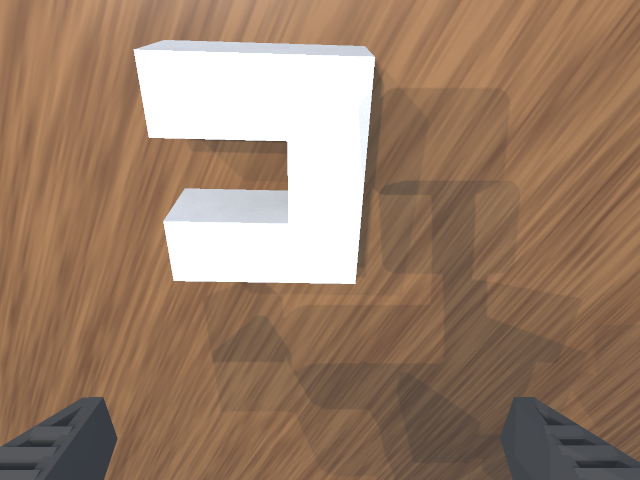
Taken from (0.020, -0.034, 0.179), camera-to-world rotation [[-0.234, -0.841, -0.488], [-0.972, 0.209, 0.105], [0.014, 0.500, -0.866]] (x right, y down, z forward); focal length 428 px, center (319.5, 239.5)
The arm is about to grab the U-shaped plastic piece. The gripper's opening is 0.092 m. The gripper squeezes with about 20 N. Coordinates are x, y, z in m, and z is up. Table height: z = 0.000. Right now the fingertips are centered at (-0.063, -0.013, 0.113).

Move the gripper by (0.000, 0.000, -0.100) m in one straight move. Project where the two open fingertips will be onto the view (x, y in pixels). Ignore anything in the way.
(205, 219) and (417, 221)

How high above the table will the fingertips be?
0.013 m

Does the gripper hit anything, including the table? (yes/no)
yes

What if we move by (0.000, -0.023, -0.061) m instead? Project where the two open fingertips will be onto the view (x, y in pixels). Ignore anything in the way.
(243, 257) and (505, 258)

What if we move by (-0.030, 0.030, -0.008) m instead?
(74, 477) and (391, 475)

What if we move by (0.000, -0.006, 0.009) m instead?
(121, 448) and (551, 447)
